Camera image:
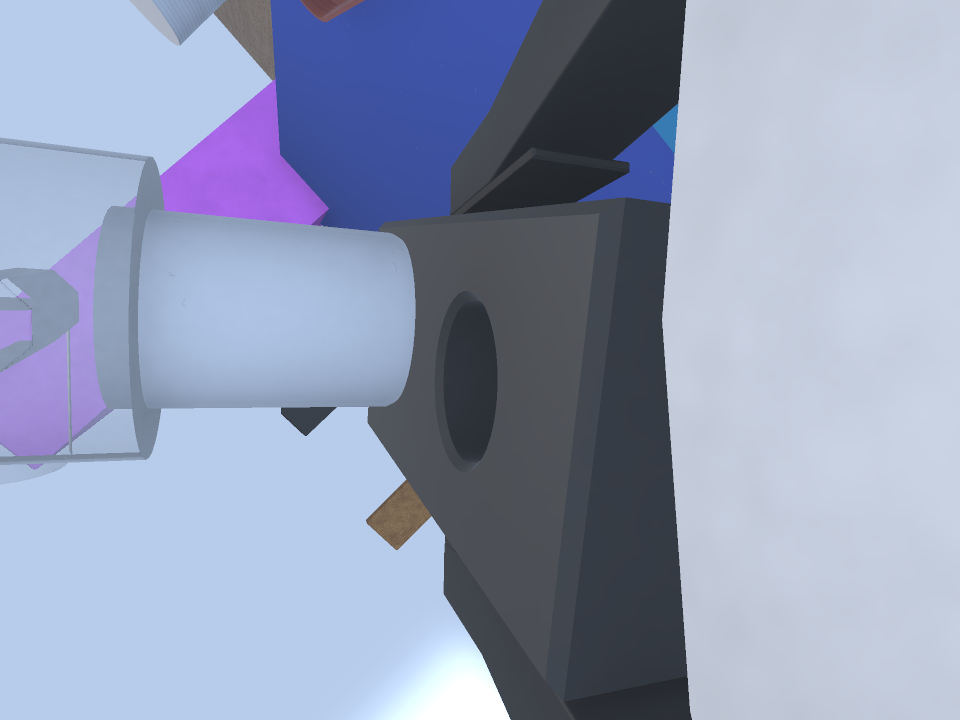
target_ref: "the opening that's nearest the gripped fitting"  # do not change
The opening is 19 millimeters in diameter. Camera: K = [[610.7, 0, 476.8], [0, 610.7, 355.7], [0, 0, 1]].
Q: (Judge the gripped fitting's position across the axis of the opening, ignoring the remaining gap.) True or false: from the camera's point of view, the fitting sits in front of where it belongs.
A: True
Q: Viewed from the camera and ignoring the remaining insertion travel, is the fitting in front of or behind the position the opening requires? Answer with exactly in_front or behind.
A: in_front
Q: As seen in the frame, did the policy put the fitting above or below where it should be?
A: Above
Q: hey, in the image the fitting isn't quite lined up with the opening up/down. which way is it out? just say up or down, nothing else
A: up
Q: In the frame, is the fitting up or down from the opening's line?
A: It's up from the line in the frame.
